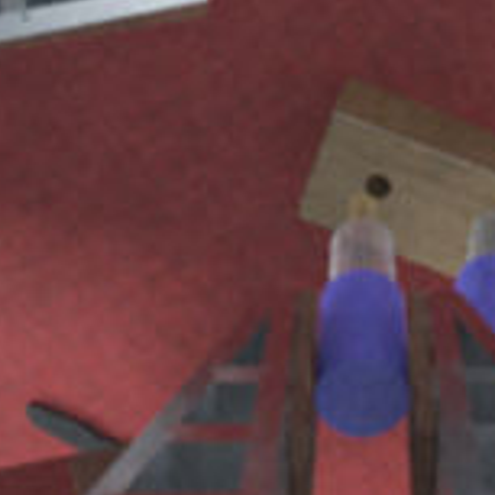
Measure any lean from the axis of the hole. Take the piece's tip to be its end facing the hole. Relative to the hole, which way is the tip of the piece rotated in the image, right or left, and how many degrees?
Left, 7 degrees
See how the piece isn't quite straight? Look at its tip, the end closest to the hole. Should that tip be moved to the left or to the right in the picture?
Right
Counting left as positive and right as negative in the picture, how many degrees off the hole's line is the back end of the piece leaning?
-7°
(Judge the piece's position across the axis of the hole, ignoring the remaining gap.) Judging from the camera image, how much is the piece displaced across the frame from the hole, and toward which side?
1.4 mm toward the left
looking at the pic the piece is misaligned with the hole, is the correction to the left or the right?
to the right
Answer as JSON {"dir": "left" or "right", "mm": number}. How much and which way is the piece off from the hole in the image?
{"dir": "left", "mm": 1.4}
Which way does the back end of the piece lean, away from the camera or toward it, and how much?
Toward the camera, 2 degrees.
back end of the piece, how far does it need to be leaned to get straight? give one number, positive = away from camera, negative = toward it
+2°
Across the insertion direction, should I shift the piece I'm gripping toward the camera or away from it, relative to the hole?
I should shift it away from the camera.
